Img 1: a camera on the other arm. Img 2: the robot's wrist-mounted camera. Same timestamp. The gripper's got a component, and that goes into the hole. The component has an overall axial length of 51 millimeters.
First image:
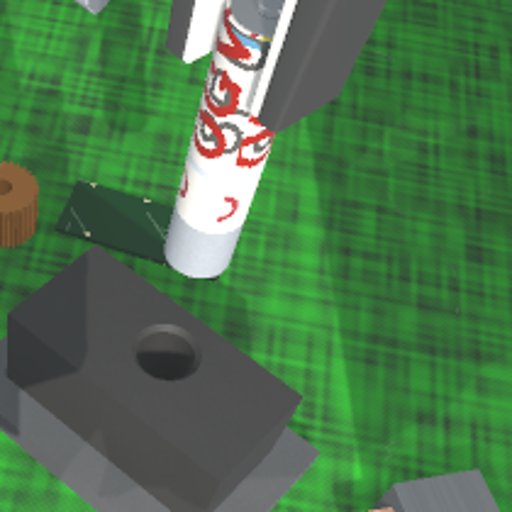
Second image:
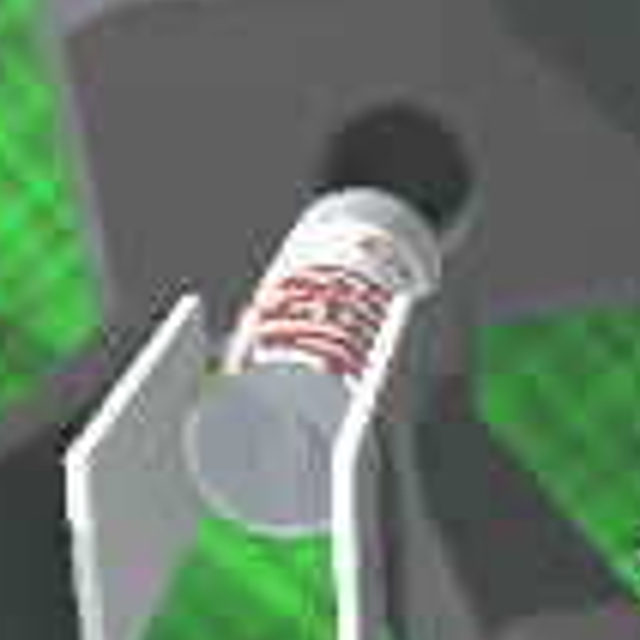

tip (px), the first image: x=197, y=254
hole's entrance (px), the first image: x=167, y=352
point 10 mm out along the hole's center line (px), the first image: x=175, y=325
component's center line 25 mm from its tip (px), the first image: x=228, y=151
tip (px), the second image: x=364, y=263
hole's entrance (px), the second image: x=399, y=185
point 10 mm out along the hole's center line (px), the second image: x=390, y=206
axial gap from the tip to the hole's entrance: 32.9 mm
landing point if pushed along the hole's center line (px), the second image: x=399, y=184
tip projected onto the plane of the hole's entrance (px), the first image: x=167, y=352

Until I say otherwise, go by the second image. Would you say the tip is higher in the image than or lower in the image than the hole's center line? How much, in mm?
0.1 mm higher

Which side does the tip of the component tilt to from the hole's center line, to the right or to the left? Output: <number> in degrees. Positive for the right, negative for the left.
0

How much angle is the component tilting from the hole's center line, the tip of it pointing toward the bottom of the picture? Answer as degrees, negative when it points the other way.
0

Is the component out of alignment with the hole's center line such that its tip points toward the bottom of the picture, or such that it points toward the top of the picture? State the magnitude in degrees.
0°
